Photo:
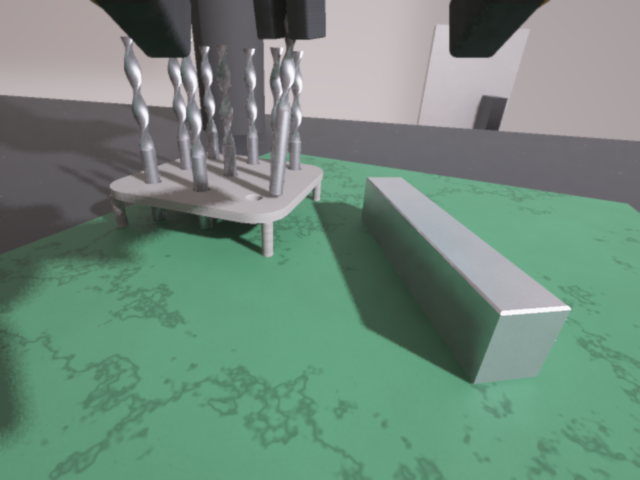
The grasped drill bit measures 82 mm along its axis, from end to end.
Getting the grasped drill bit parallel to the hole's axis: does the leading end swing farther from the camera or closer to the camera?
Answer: farther

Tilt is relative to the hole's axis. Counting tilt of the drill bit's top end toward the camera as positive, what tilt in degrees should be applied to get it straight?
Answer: 7°

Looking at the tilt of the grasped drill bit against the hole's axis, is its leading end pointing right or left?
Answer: left

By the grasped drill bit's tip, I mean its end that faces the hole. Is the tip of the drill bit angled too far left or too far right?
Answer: Too far left
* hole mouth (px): (254, 197)
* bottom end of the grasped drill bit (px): (275, 194)
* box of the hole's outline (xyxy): [245, 194, 262, 200]
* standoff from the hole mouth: 1.6 mm
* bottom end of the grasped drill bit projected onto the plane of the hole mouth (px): (275, 197)
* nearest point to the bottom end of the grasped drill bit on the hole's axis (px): (253, 194)
